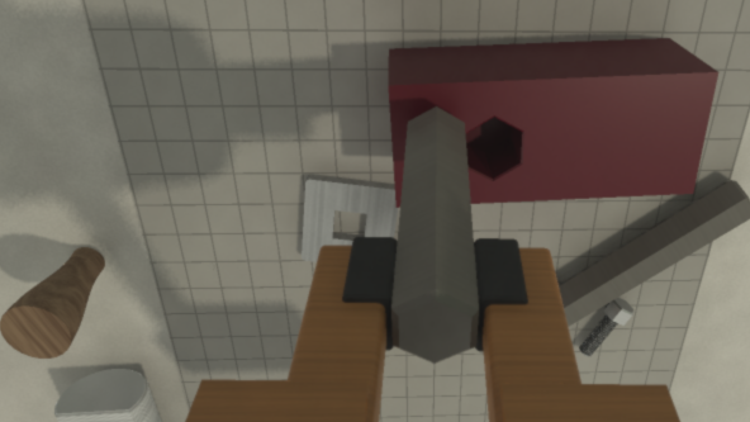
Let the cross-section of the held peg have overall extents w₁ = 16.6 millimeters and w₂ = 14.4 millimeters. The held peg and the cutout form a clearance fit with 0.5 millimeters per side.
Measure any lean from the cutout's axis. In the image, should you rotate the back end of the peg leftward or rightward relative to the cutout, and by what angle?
Rightward, 4.1°
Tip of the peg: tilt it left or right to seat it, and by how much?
Left by 4.1°
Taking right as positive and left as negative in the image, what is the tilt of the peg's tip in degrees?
4.1°
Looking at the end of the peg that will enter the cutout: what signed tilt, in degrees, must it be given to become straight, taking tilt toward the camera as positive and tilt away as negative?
-2.8°
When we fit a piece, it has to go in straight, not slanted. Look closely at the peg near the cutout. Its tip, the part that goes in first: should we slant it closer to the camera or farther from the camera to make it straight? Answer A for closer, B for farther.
B
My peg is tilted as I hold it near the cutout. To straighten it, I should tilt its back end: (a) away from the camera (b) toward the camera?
b
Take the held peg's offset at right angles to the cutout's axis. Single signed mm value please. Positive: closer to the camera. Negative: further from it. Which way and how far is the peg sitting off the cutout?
9.7
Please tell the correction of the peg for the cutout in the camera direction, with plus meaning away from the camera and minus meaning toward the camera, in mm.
+9.7 mm
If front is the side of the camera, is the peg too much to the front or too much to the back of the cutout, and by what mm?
Too much to the front, 9.7 mm.
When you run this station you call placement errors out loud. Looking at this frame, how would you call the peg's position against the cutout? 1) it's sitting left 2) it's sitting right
1
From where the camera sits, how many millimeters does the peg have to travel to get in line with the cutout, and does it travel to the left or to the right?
13.9 mm, to the right
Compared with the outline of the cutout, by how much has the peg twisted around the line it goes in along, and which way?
Clockwise, 2.1°.
